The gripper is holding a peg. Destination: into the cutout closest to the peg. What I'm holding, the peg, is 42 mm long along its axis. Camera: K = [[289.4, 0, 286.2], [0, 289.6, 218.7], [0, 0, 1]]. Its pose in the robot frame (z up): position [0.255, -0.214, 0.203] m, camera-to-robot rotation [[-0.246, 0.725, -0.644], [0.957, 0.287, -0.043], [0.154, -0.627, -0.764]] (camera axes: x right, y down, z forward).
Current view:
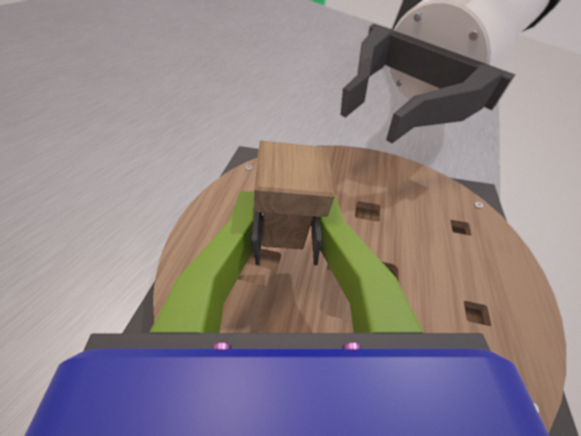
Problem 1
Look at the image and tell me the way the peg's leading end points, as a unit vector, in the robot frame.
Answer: [0.00, 0.04, -1.00]
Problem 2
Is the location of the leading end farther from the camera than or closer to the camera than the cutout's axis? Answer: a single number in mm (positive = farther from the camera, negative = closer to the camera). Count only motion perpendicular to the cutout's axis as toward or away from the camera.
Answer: 1.1
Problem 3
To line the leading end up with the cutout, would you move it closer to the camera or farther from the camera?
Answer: closer
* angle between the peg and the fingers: 87.9°
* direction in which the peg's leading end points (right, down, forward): [-0.12, 0.63, 0.77]
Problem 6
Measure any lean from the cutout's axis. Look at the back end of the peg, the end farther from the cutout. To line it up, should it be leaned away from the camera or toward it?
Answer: Away
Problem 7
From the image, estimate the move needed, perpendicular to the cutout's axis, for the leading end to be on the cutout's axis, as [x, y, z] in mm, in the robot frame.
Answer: [5.9, -12.8, -2.1]
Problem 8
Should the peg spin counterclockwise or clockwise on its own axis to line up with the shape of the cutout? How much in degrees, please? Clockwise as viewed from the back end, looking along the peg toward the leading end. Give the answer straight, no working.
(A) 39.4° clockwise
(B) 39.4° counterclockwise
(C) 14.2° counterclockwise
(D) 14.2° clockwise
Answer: D
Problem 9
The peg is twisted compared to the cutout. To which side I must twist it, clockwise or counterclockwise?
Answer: Clockwise
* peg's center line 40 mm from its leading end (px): (294, 168)
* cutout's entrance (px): (257, 264)
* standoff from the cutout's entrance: 25.6 mm
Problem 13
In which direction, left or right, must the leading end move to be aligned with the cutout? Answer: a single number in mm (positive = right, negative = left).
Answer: -14.1
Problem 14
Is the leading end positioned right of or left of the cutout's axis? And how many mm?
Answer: right, 14.1 mm
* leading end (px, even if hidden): (282, 231)
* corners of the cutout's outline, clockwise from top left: (245, 244), (282, 252), (271, 287), (231, 277)
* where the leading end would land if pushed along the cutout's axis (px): (283, 261)
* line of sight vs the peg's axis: 37.5°
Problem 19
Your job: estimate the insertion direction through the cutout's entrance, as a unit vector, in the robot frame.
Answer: [0.00, 0.16, -0.99]
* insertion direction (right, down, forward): [0.00, 0.66, 0.75]
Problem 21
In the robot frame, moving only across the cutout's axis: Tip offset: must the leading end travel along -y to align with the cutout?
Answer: yes
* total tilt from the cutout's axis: 7.1°
